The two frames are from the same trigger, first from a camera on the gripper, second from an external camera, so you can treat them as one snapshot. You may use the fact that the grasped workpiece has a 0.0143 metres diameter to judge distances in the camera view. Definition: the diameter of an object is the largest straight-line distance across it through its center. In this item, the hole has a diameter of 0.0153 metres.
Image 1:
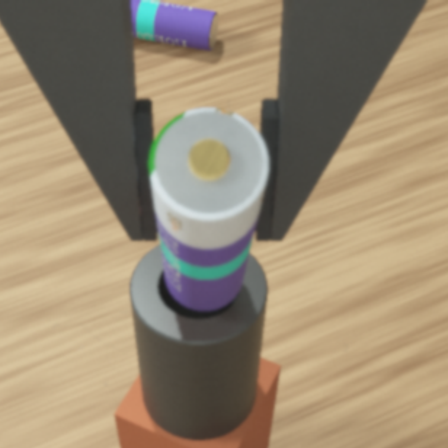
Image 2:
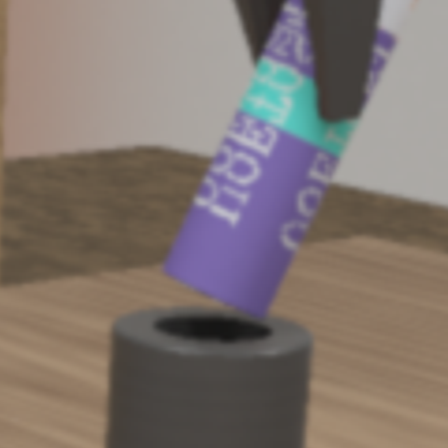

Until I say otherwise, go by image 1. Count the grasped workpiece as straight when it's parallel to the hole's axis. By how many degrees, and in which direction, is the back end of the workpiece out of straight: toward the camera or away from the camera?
24°, toward the camera
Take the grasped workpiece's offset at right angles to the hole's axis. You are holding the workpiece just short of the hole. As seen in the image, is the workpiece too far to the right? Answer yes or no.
Yes
